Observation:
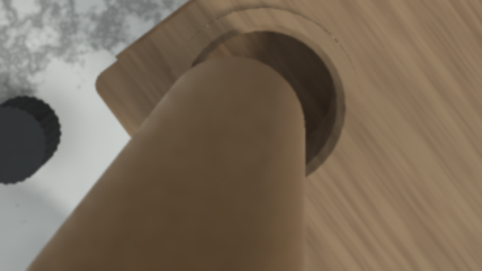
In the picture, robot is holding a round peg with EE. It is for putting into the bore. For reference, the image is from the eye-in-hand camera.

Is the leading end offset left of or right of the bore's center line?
left

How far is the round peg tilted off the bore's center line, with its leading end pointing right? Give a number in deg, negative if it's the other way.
0

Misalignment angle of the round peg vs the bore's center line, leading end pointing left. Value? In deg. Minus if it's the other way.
0

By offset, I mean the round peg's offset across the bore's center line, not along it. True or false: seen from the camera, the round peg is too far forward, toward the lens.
False

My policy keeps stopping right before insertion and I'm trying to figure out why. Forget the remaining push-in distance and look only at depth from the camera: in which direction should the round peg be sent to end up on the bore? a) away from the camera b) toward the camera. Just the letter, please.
b
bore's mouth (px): (263, 106)
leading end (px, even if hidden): (232, 126)
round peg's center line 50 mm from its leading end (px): (197, 227)
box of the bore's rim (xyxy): [188, 31, 337, 180]
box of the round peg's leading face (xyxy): [170, 63, 295, 189]
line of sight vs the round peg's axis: 17 degrees
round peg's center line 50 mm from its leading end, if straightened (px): (197, 227)
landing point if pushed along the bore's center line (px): (235, 117)
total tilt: 0 degrees
